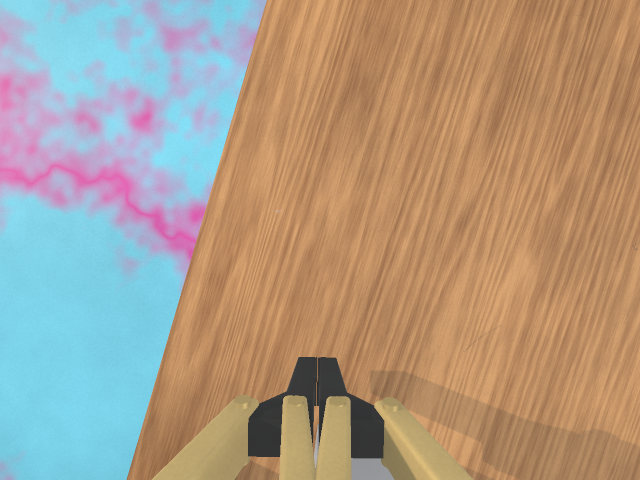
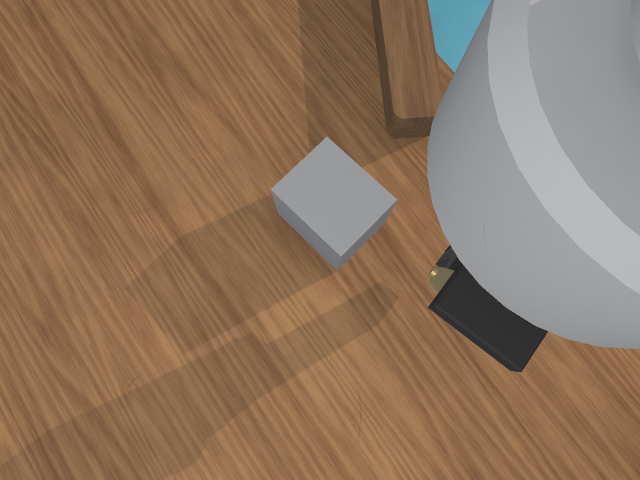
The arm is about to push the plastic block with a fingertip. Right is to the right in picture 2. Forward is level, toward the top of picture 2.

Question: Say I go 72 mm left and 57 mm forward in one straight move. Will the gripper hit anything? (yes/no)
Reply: yes
